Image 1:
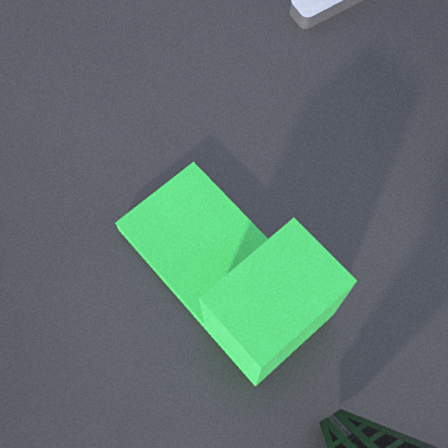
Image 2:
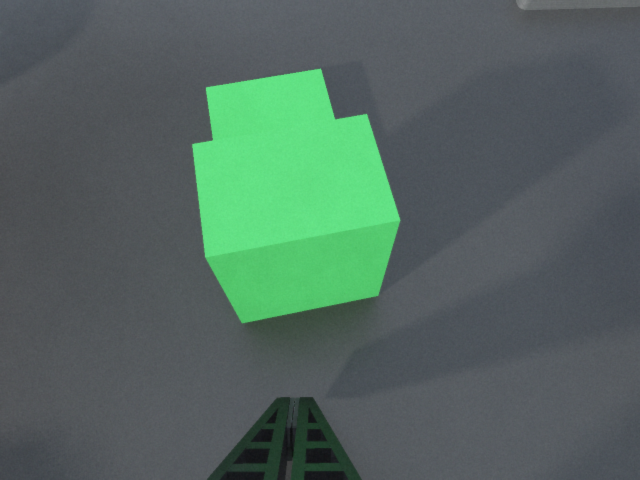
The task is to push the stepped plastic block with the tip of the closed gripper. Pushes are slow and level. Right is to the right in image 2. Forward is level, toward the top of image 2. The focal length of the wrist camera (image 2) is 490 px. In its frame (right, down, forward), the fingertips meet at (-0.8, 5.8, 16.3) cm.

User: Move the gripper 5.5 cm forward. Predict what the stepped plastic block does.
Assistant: It slides along with almost no turn.

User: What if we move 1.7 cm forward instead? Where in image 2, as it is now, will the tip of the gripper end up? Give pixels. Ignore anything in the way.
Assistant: (296, 362)
